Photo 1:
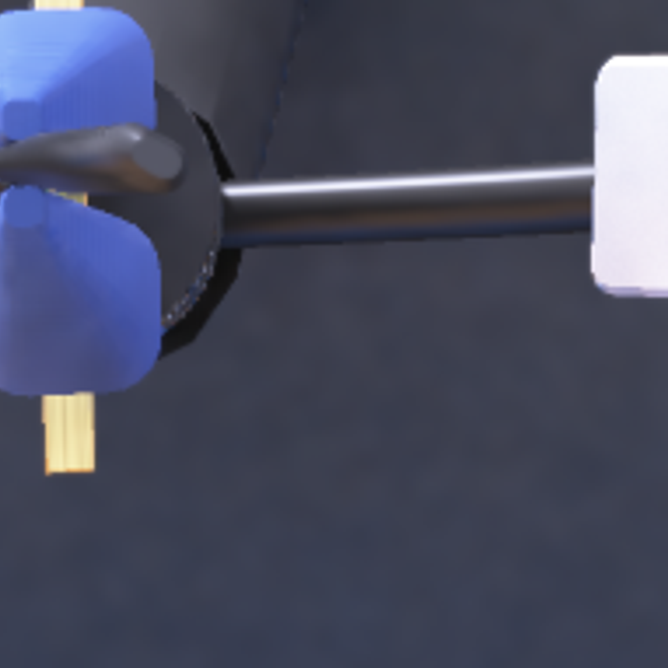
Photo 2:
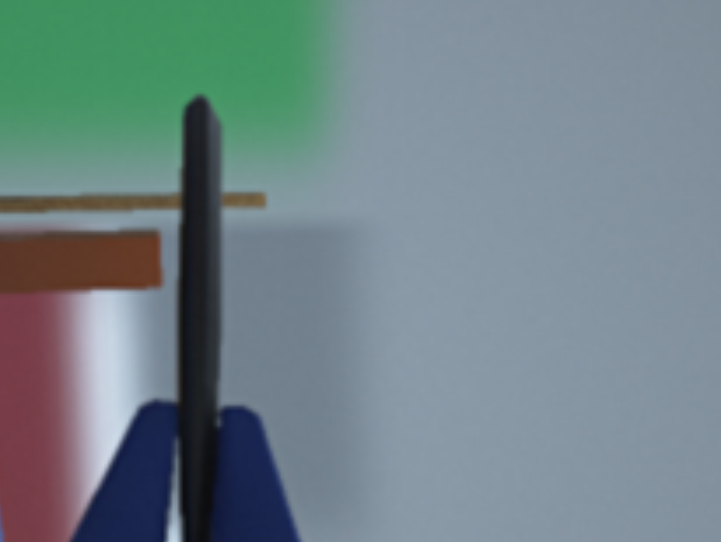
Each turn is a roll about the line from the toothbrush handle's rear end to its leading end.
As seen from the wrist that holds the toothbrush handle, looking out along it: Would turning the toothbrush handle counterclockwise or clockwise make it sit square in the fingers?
Clockwise
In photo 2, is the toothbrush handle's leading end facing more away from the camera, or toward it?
Away
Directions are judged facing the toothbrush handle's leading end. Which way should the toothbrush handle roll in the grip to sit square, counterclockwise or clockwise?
Counterclockwise
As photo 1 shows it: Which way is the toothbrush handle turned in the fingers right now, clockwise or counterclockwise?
Clockwise
